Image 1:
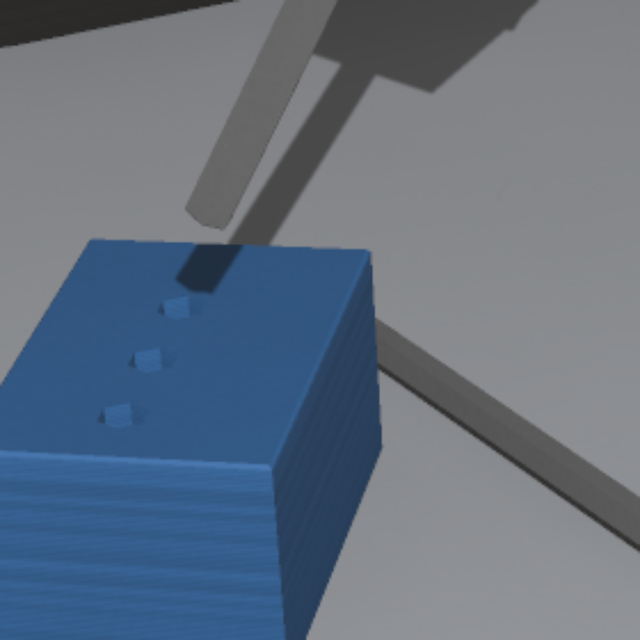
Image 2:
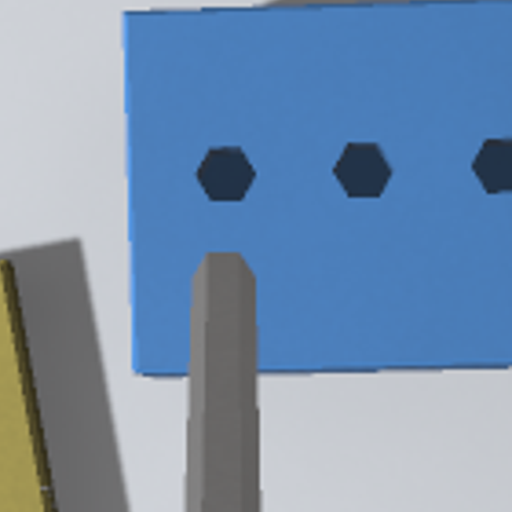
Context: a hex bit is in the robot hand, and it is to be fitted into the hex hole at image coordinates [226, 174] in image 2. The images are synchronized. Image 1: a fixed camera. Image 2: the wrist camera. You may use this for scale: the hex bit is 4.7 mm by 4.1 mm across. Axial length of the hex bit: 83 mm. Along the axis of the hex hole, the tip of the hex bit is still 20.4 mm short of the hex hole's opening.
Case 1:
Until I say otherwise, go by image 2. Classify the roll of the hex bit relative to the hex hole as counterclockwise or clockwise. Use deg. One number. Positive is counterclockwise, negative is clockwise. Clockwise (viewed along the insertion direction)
-1

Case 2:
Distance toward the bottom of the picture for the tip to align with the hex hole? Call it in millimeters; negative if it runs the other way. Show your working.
Tip at [223, 275], hex hole at [226, 174]
Gap along the axis ≈ 20.4 mm
Pushed straight in, it lands at [237, 290]
Its miss has a component of 116.2 px toward the bottom of the picture
Scale that way ≈ 12.23 px/mm
Offset = 116.2 / 12.23 = 9.5 mm
So: -9.5

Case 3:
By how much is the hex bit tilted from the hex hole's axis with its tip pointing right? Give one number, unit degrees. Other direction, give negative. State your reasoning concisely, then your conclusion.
Tip at [223, 275]
30 mm back along its center line: [222, 473]
If it were straight, that would be at [196, 246]
The difference has a component of 22.4 px right
At about 16.09 px/mm, that's 22.4 / 16.09 = 1.4 mm
Its top leans asin(1.4 / 30) = 3° that way, so its tip points left
So: -3

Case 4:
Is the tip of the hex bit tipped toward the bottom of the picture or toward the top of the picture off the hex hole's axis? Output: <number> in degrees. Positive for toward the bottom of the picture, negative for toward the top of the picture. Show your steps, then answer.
Tip at [223, 275]
30 mm back along its center line: [222, 473]
If it were straight, that would be at [196, 246]
The difference has a component of 225.3 px toward the bottom of the picture
At about 16.14 px/mm, that's 225.3 / 16.14 = 14.0 mm
Its top leans asin(14.0 / 30) = 28° that way, so its tip points toward the top of the picture
So: -28

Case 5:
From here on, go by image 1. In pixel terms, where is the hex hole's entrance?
[123, 415]

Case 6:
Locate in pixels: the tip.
[206, 216]

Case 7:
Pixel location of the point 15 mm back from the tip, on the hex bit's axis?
[274, 78]

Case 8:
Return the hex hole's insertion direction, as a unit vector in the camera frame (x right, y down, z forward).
[0.05, 0.85, 0.53]

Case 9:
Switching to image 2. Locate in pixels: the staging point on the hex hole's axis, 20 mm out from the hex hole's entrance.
[211, 146]

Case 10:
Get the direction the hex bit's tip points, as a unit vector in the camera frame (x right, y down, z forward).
[-0.01, -0.49, 0.87]

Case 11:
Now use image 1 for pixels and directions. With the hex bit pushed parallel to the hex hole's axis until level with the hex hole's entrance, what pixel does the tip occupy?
[223, 416]

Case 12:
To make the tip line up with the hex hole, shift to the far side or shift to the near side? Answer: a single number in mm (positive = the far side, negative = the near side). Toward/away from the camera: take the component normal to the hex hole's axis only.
2.1

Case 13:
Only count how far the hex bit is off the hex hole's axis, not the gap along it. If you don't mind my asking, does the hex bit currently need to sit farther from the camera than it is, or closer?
farther
